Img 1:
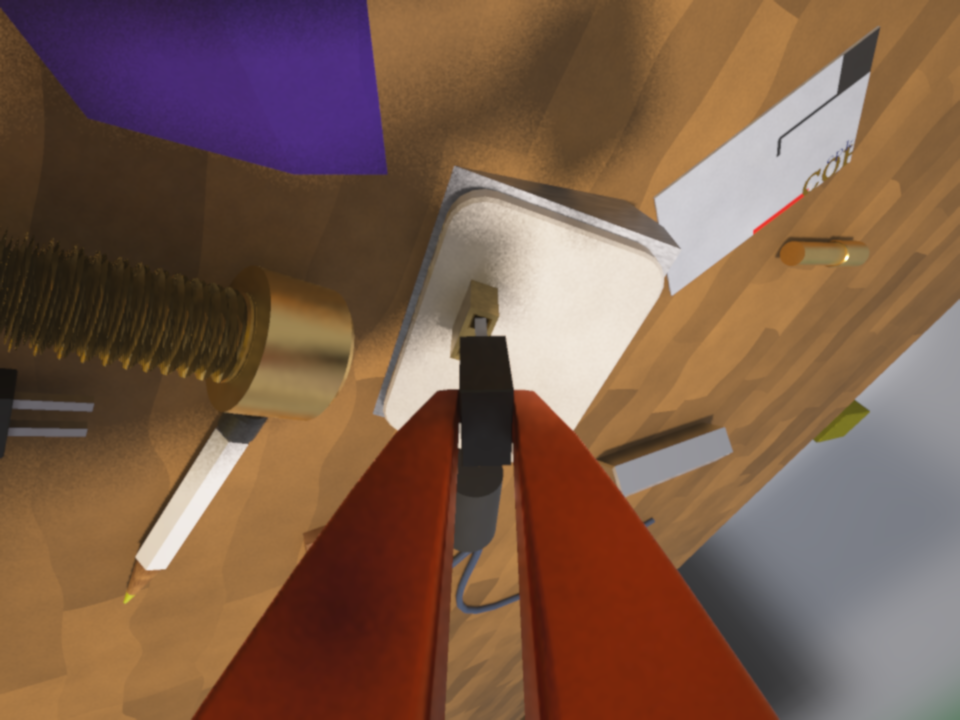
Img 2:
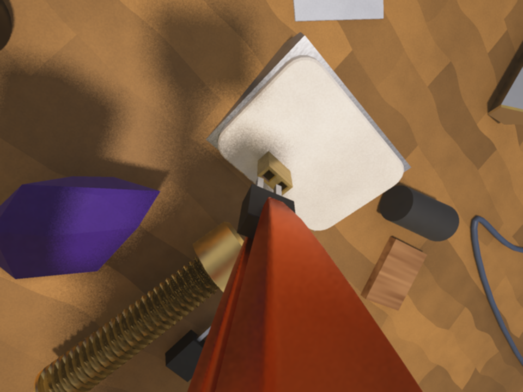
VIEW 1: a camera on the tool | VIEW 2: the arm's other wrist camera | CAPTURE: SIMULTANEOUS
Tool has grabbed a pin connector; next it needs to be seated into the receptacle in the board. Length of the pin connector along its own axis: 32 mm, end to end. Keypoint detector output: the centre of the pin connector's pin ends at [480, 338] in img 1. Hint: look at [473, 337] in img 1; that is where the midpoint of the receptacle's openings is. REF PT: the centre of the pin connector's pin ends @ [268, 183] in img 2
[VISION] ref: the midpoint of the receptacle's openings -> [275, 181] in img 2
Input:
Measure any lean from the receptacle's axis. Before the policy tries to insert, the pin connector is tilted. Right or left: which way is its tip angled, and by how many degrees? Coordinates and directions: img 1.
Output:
Left, 2 degrees
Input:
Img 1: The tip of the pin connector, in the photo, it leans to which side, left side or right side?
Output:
left
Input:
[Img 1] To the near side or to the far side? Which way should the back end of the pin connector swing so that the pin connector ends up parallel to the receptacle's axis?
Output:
Far side
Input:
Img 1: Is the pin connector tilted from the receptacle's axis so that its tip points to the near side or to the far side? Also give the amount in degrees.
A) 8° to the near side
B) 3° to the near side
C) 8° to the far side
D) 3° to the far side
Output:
D
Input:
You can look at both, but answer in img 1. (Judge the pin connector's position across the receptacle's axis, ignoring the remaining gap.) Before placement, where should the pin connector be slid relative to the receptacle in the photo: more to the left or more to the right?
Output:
It should be slid more to the left.
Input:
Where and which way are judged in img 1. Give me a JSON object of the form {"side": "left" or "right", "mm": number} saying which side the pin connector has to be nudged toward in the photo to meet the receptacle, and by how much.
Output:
{"side": "left", "mm": 2}
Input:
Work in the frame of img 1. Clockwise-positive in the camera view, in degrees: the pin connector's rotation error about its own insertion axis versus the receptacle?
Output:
-20°
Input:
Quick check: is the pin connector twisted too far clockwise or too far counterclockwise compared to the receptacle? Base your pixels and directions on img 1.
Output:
counterclockwise
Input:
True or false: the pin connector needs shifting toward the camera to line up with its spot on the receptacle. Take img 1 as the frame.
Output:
False
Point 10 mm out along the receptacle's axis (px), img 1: [473, 362]
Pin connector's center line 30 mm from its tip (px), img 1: [486, 424]
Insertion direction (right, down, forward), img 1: [0.02, -0.57, 0.82]
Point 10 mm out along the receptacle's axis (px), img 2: [276, 194]
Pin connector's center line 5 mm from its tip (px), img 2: [268, 190]
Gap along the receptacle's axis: 7 mm
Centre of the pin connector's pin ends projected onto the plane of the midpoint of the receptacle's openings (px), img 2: [268, 175]
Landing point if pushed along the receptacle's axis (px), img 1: [480, 323]
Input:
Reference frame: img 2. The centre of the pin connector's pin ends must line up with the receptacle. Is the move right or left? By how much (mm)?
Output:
Right, 3 mm
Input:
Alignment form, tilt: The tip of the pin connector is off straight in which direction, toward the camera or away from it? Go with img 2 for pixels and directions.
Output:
The tip is off straight by 3° away from the camera.
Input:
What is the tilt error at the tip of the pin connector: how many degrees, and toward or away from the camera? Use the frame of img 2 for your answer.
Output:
3° away from the camera
